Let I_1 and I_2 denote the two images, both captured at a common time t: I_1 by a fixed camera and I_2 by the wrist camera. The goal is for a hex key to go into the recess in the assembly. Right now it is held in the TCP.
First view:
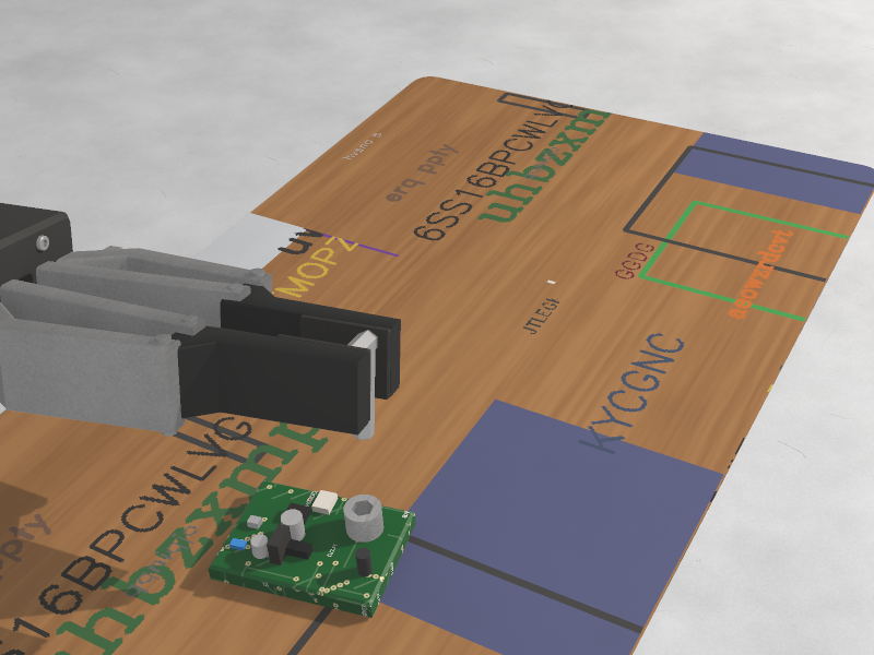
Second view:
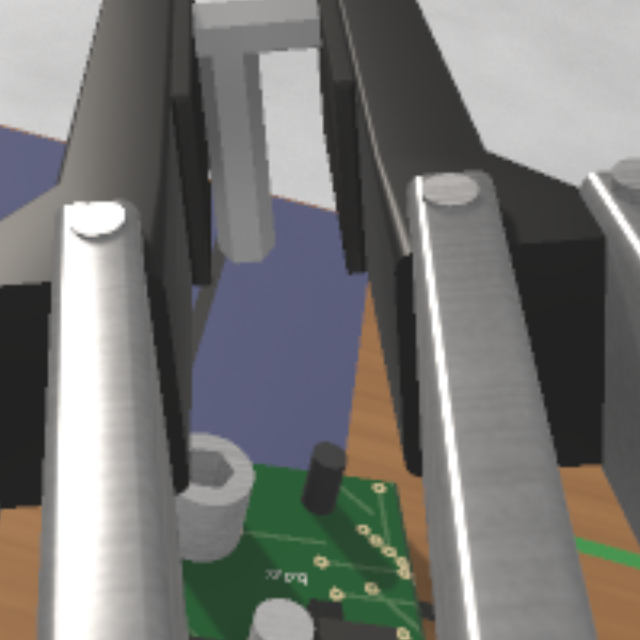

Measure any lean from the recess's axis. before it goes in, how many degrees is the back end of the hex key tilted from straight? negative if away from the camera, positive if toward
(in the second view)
+3°
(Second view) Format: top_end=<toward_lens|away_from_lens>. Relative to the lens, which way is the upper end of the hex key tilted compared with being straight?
top_end=toward_lens
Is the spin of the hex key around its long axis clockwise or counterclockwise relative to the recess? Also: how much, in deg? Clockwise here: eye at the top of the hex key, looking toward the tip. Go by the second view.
0°
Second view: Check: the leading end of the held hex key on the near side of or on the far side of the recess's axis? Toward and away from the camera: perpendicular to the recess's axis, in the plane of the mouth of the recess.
far side
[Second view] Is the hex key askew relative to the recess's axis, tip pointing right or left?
right
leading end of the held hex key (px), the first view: (363, 435)
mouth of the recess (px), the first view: (362, 508)
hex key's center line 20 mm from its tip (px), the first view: (363, 375)
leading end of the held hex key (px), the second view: (247, 249)
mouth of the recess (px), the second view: (207, 468)
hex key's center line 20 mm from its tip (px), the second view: (233, 105)
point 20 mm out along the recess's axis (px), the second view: (235, 341)
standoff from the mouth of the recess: 31.5 mm
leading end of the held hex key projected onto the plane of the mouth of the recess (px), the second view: (203, 451)
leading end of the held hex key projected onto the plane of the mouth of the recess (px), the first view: (371, 508)
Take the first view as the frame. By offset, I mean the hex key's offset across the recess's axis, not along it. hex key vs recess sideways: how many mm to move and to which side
2.8 mm, left
